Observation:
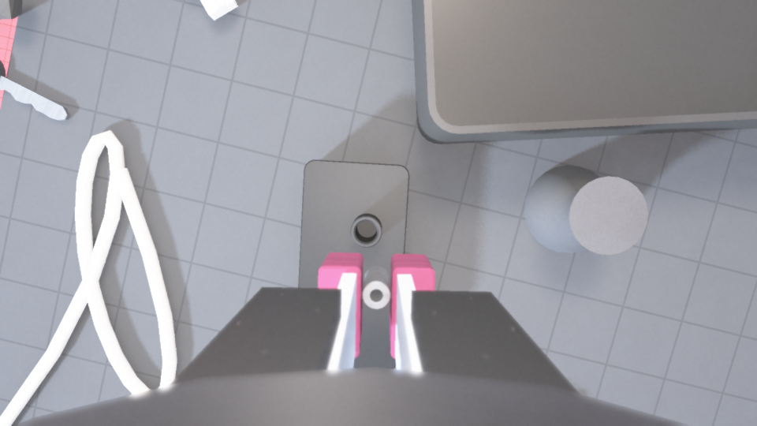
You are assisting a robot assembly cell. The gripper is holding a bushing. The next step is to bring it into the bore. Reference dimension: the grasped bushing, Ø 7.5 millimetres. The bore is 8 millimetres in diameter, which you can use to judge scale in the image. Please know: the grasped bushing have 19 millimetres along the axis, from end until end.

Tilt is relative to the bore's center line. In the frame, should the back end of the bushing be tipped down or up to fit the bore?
up
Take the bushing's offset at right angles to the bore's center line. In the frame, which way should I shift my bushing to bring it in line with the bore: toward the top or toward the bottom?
top
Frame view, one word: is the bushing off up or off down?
down
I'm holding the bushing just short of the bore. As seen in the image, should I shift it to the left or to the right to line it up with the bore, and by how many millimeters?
To the left, 4.1 mm
